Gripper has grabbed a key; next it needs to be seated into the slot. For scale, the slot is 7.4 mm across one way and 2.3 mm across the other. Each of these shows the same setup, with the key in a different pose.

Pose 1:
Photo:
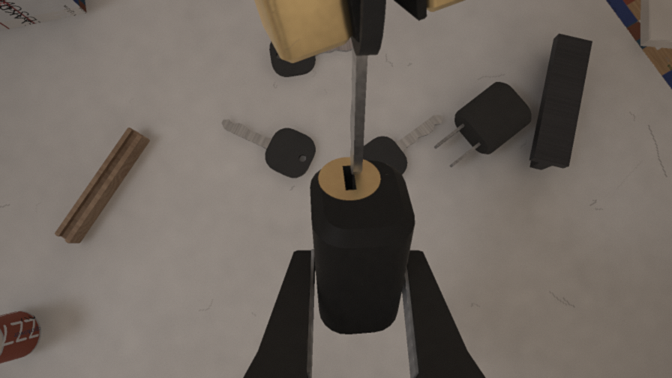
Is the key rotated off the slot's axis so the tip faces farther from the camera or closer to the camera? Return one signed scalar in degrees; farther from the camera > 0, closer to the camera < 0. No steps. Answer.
0.0
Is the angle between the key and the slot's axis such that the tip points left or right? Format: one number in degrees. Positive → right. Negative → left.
0.0
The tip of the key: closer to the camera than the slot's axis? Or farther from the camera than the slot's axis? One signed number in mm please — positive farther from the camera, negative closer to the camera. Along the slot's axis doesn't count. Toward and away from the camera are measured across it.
+2.0
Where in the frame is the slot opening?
(349, 177)
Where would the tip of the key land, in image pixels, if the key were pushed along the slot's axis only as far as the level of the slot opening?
(355, 171)
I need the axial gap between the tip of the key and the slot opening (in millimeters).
0.1

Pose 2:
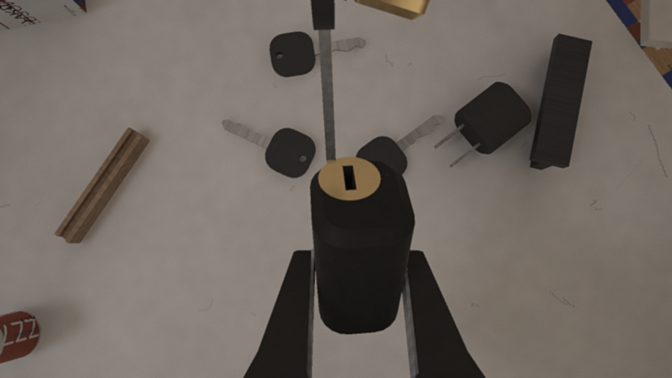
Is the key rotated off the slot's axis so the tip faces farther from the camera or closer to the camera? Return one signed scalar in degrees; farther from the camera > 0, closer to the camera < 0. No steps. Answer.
+0.1
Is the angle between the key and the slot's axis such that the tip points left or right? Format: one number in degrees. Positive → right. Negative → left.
+1.1
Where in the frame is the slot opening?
(349, 177)
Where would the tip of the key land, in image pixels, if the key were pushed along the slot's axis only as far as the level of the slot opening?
(331, 177)
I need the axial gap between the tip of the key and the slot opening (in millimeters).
5.0

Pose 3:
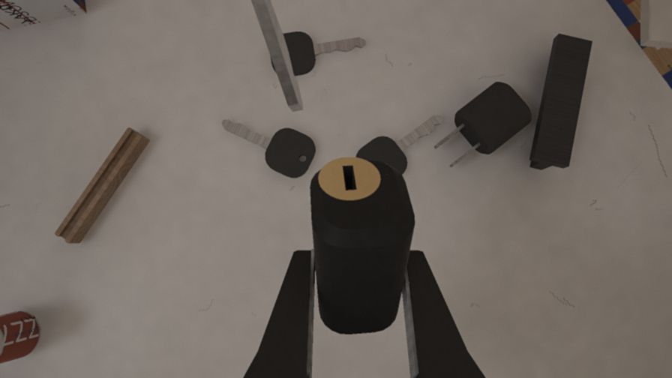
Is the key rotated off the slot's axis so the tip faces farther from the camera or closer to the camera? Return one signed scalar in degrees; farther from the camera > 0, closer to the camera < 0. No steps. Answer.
+1.0
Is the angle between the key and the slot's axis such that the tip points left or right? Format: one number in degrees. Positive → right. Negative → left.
+11.0
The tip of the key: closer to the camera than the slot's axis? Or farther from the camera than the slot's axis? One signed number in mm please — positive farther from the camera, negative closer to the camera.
-0.3
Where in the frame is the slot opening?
(349, 177)
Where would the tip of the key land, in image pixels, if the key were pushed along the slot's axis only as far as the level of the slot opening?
(304, 180)
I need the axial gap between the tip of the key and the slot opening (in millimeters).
18.0

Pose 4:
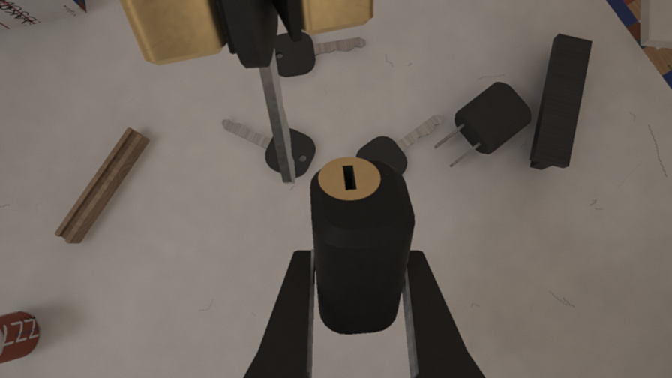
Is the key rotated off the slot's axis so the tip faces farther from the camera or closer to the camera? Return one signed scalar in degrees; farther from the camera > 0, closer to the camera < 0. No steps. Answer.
+0.2
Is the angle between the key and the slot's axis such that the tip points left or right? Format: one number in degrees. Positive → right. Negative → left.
+2.6
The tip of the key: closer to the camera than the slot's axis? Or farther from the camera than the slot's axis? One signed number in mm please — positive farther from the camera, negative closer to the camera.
-0.3
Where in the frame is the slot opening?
(349, 177)
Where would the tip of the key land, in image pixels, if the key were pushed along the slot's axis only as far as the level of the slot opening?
(290, 181)
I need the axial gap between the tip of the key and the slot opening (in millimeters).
0.2

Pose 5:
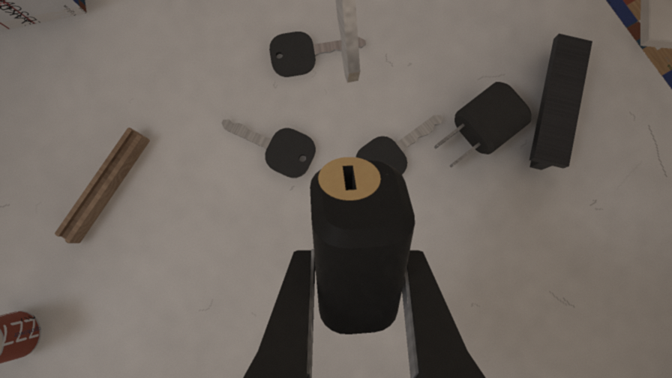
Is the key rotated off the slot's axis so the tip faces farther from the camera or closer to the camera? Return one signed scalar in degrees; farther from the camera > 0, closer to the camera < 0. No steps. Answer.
0.0
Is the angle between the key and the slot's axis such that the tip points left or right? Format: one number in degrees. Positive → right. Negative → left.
+5.2
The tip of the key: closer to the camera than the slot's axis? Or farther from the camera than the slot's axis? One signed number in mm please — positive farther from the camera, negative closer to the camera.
-1.5
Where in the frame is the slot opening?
(349, 177)
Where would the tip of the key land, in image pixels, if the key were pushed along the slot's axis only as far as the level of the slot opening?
(349, 182)
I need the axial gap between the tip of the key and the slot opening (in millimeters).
24.1

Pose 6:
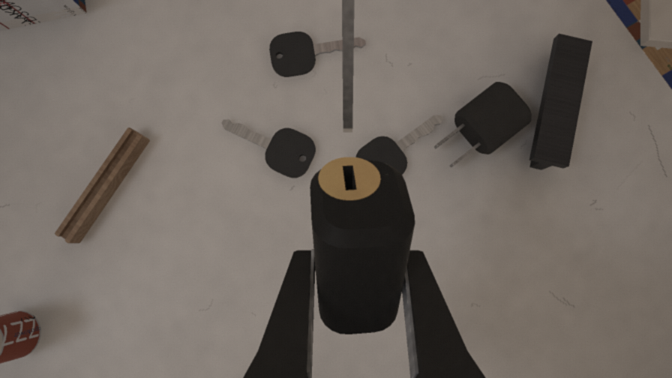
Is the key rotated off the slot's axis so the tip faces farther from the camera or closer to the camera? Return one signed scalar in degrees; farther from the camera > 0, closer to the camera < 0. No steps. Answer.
+2.3
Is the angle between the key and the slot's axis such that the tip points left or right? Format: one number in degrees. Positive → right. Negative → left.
+0.4
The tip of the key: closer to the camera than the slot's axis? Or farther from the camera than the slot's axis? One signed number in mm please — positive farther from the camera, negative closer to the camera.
+3.7
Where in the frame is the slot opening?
(349, 177)
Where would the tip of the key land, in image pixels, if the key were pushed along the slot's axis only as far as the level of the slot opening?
(347, 165)
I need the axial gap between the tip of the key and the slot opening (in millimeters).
9.8

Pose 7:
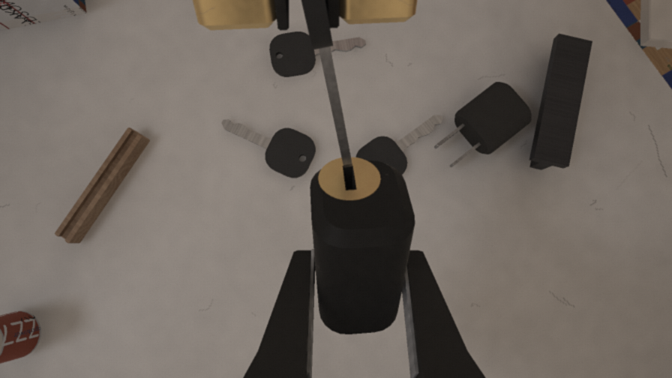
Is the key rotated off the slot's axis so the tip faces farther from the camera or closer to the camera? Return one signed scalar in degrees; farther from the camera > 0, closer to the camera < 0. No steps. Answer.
+1.3
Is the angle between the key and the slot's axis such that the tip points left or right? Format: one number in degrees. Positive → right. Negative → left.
+8.7
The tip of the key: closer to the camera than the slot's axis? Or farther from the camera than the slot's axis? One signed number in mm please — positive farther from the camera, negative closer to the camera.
+2.3
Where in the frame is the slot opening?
(349, 177)
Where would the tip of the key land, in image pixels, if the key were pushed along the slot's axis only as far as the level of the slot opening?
(347, 170)
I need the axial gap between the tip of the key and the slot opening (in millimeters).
1.9

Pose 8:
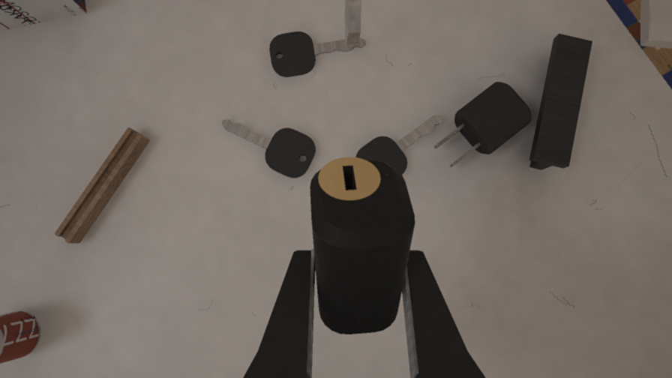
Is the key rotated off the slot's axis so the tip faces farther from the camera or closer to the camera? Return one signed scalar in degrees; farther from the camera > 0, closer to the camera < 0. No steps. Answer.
0.0
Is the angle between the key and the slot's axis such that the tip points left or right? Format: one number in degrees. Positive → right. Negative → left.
0.0
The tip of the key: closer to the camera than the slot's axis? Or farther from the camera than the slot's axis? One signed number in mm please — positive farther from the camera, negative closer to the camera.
0.0
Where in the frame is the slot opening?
(349, 177)
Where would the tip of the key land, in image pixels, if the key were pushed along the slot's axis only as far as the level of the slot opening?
(349, 177)
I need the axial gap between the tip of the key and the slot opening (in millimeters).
29.8
